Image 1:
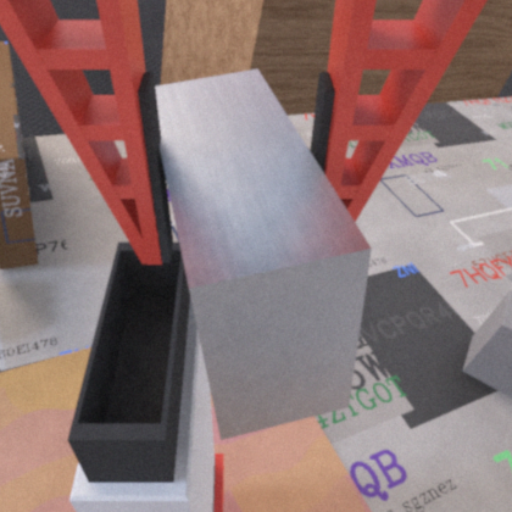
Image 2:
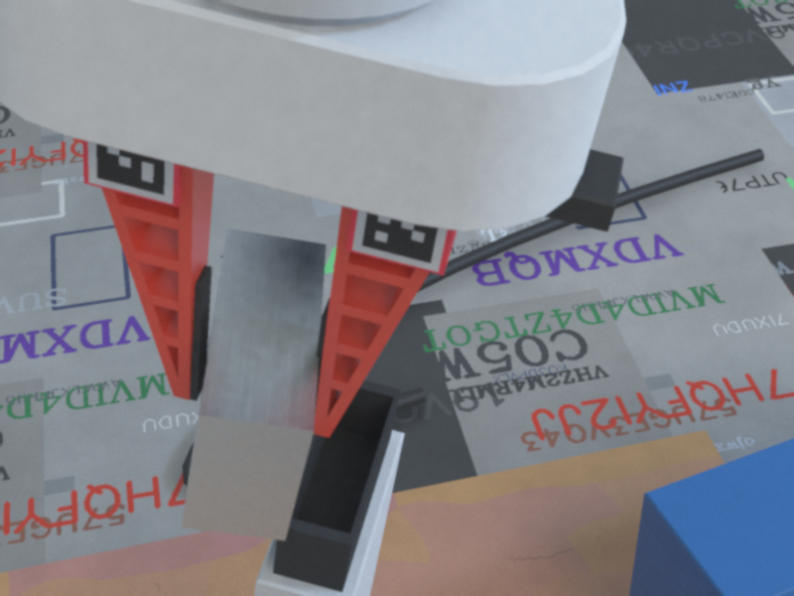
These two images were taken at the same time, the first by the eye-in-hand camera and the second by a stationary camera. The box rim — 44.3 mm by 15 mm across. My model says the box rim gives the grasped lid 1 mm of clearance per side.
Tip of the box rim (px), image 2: x=343, y=453
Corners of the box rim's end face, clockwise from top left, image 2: x=335, y=372, x=400, y=389, x=351, y=545, x=278, y=525
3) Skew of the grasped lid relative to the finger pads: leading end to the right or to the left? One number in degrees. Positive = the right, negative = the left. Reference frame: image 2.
-4
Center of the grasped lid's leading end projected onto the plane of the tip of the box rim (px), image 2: x=244, y=440
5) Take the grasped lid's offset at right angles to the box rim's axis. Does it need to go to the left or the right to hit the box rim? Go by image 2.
right
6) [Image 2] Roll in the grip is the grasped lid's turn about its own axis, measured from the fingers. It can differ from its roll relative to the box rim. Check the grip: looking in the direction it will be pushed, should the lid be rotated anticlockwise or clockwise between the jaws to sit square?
It should be rotated clockwise between the jaws.
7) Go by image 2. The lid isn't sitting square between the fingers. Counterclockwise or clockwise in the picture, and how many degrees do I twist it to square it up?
Clockwise, 13°
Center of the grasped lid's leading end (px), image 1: x=247, y=303
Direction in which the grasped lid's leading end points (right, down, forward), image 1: [0.08, 0.74, 0.66]
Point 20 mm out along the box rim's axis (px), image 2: x=353, y=389
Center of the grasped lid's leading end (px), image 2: x=244, y=436
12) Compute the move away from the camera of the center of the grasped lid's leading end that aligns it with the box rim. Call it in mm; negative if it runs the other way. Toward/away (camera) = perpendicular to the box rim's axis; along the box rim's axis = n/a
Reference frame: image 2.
-0.3
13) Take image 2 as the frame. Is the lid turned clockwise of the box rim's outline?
No.
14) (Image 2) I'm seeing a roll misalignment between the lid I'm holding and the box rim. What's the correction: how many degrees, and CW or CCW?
13° CW
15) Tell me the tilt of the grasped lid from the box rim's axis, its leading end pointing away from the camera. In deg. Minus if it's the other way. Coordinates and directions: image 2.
1
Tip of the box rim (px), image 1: x=137, y=323
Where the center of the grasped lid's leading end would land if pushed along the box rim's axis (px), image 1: x=247, y=308
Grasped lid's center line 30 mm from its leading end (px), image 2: x=264, y=339
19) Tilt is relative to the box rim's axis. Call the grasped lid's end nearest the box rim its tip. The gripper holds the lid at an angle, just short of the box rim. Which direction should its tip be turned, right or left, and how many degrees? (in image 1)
Left, 4 degrees
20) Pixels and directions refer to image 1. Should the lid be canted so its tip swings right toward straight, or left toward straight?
Left
